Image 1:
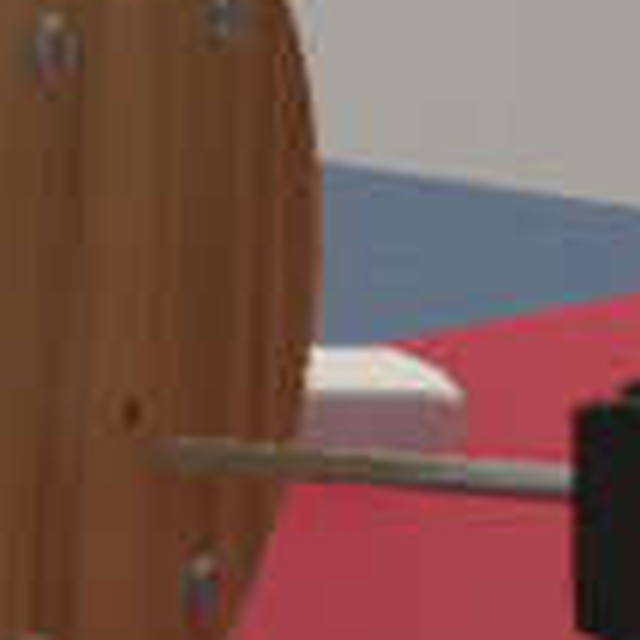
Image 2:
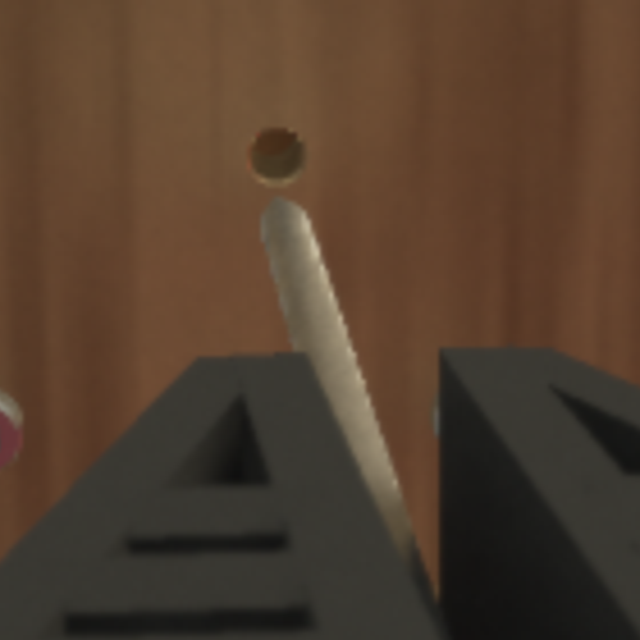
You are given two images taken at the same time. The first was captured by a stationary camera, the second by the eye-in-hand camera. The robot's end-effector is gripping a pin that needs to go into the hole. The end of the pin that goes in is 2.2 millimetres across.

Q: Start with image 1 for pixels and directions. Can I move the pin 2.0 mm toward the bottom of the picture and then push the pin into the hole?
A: No. That move goes the wrong way. Tilt the pin's back end 4° toward the bottom of the picture, pivoting on its tip. Shift the pin 2.0 mm toward the top of the picture. Then guide it straight in.

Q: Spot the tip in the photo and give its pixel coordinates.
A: (134, 450)

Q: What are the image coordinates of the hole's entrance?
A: (133, 418)

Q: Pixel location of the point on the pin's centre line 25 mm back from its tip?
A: (516, 481)

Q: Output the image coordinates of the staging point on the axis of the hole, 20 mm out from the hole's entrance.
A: (434, 465)

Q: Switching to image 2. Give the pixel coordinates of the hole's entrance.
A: (277, 156)

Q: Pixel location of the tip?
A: (276, 199)

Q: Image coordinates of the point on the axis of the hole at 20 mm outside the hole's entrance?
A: (332, 366)

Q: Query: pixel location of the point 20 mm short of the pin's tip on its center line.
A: (332, 382)

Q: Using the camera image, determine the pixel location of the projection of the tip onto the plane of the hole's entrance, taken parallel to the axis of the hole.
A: (276, 198)

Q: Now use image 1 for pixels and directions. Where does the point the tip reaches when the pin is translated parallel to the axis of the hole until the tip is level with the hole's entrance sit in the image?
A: (132, 450)

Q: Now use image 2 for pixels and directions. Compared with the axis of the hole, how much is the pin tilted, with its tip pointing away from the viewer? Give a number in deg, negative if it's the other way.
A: 4
